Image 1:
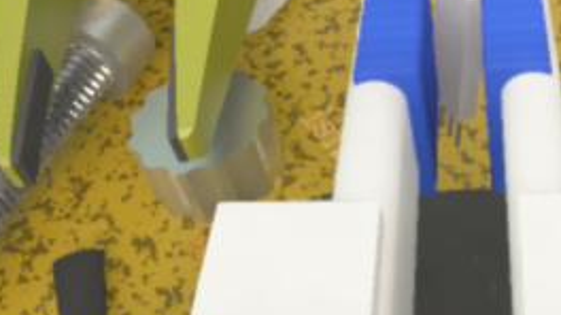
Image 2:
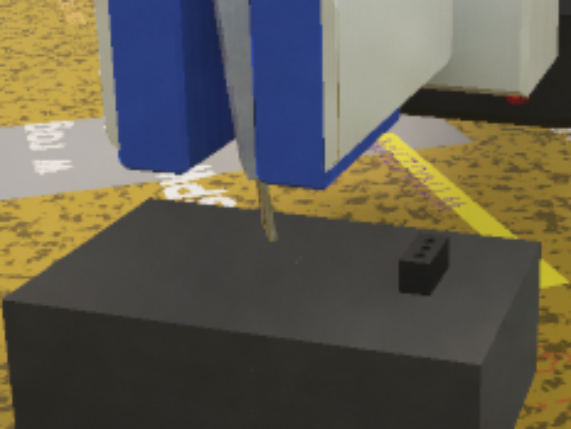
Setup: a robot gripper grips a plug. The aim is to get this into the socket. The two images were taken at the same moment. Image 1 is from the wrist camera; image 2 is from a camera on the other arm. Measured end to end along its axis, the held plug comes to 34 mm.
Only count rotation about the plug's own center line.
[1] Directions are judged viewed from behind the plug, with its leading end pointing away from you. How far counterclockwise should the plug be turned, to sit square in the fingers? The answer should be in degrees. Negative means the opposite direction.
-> -31
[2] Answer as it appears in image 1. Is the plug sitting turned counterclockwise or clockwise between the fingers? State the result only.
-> counterclockwise
